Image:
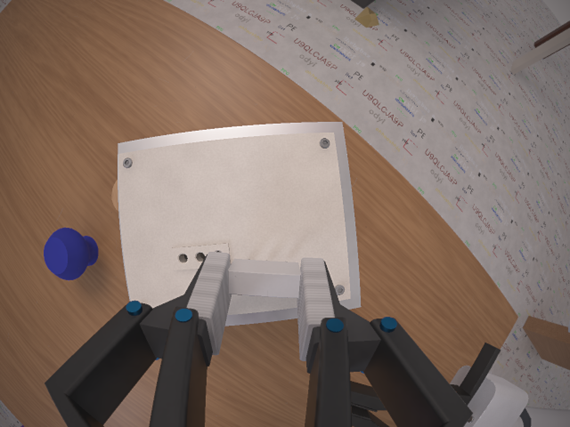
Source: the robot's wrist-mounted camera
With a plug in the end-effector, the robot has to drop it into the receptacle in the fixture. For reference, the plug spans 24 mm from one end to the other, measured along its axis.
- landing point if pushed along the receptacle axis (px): (266, 263)

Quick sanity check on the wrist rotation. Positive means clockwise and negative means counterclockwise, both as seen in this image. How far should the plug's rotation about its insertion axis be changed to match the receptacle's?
-9°
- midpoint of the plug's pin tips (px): (266, 263)

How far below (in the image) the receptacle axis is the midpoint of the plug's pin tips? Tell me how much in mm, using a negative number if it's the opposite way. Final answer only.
+3

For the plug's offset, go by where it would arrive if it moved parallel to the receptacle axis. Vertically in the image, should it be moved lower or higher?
Higher
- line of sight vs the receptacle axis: 14°
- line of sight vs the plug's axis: 18°
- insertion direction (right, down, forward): [-0.12, 0.04, 0.99]

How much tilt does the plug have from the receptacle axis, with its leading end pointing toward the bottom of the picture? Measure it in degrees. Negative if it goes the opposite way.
-9
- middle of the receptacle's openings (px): (200, 257)
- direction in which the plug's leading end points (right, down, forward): [-0.02, -0.12, 0.99]
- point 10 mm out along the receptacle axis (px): (195, 260)

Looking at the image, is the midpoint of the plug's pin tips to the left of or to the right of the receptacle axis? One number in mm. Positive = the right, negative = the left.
+29

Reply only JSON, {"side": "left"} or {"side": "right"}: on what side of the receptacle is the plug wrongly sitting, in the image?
{"side": "right"}
